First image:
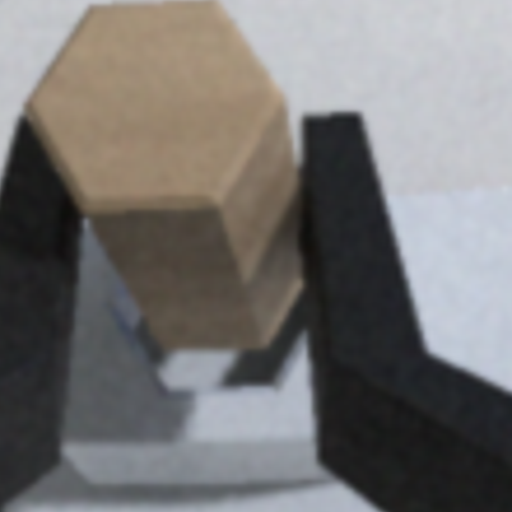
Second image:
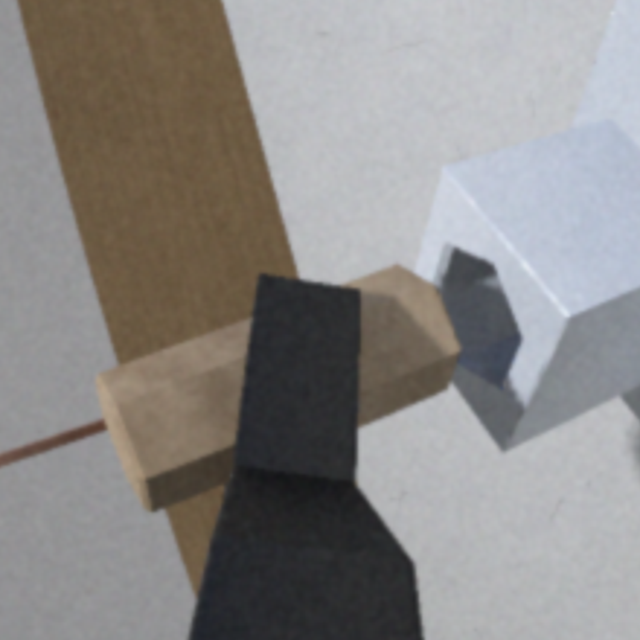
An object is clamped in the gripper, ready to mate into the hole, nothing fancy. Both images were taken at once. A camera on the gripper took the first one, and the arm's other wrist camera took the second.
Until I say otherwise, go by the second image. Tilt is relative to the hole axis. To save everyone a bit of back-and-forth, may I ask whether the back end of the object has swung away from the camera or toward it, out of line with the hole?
Away
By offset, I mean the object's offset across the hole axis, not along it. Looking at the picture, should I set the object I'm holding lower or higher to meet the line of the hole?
lower
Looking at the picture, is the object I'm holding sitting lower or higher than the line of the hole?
higher
